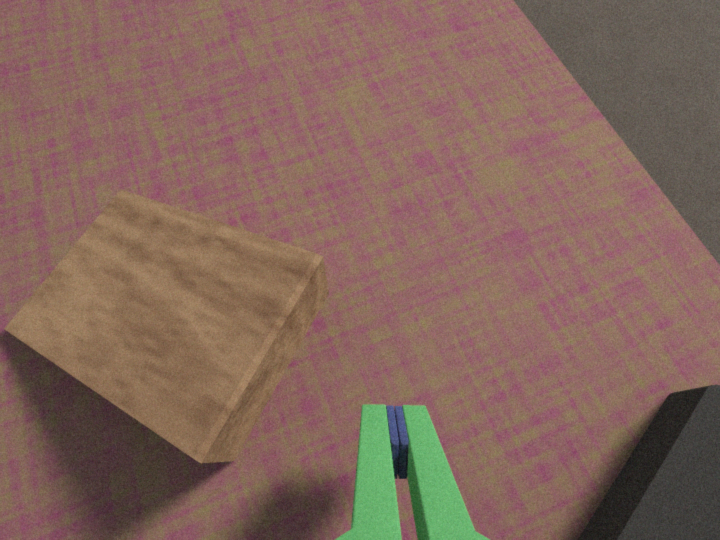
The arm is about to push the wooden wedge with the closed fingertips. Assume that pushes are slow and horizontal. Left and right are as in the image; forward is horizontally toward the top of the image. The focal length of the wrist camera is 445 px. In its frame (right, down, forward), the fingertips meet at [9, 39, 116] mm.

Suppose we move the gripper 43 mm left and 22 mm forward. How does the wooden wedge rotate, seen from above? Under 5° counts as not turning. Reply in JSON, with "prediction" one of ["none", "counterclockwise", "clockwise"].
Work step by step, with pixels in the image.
The push goes from [393, 421] to [235, 339].
In the image, it goes mostly left.
The center of mass is at [192, 318]. Projected to the push's height, it's at [181, 309].
The push's line passes through the center of mass.
Pushing left, through the center of mass, slides it with almost no turn.
Answer: {"prediction": "none"}
